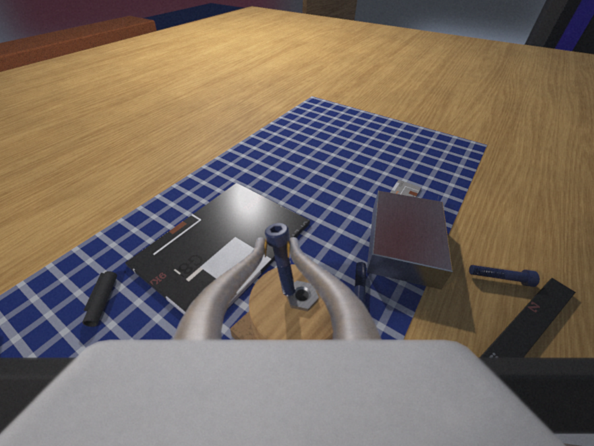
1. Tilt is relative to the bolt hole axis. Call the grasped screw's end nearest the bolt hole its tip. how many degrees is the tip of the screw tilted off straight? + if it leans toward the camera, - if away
+10°

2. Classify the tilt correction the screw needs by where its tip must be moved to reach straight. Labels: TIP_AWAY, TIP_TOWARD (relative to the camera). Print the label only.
TIP_AWAY

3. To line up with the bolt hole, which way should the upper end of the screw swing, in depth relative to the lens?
Toward the lens

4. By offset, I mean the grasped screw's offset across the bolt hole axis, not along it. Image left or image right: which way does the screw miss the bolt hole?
Image left

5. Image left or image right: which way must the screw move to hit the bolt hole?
Image right

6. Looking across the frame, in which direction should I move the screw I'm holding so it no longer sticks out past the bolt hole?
To the right.

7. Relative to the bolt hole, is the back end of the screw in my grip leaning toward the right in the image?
No
